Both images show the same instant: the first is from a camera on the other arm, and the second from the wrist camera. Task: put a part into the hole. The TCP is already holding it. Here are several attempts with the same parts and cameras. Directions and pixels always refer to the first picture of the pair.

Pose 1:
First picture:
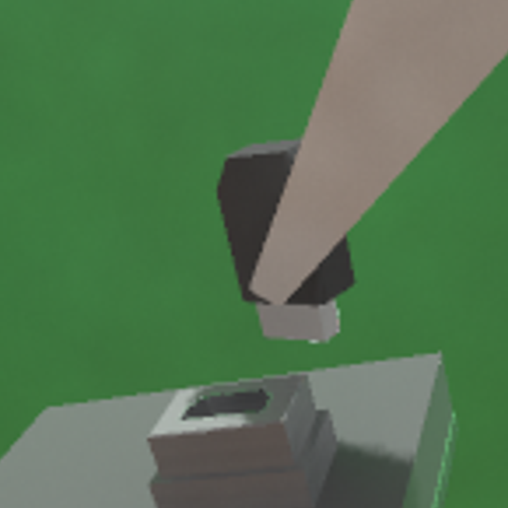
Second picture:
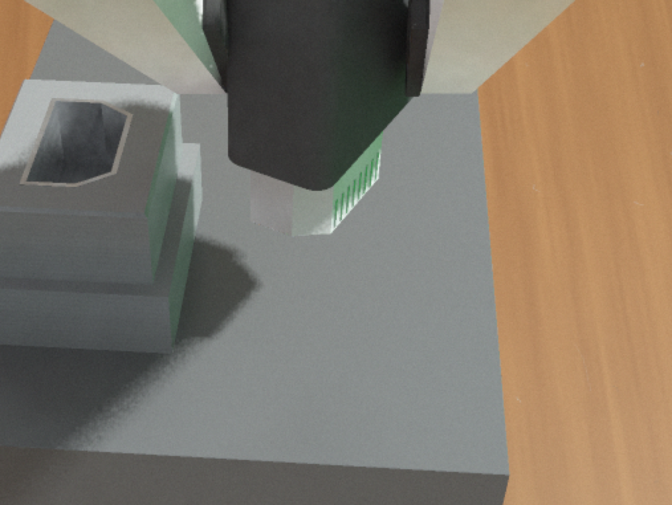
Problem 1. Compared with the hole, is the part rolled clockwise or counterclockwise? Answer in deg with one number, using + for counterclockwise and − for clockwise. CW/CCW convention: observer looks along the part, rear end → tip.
-25
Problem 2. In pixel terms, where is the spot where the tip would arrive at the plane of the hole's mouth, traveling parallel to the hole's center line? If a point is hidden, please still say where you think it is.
(307, 335)

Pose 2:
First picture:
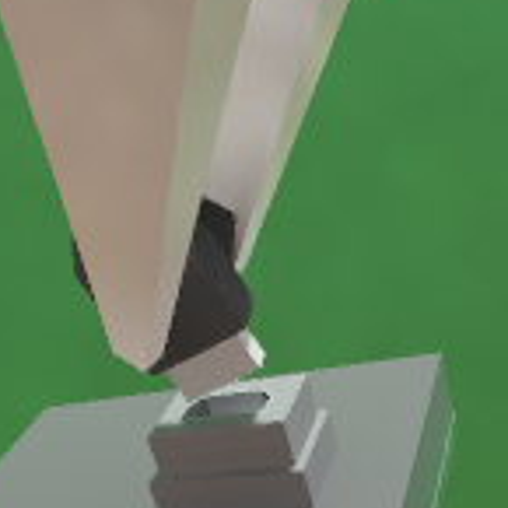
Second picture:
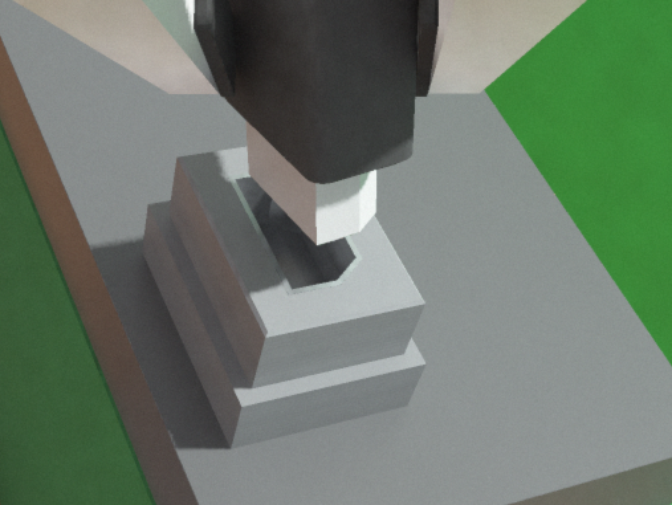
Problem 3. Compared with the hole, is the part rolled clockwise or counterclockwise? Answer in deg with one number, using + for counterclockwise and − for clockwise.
3
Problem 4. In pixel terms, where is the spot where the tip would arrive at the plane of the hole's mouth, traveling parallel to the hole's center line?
(236, 403)
